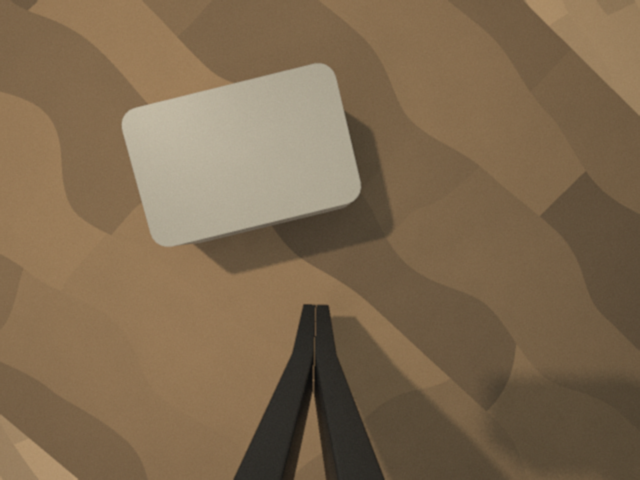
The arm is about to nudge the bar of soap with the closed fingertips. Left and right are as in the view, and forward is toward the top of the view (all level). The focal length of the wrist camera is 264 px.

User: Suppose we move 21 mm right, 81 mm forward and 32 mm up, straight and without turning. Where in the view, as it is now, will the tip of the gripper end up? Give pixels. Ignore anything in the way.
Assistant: [388, 79]

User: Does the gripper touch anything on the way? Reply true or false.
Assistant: false

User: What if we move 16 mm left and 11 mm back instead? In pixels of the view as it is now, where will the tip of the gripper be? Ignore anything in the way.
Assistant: [276, 350]

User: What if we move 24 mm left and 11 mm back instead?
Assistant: [258, 348]
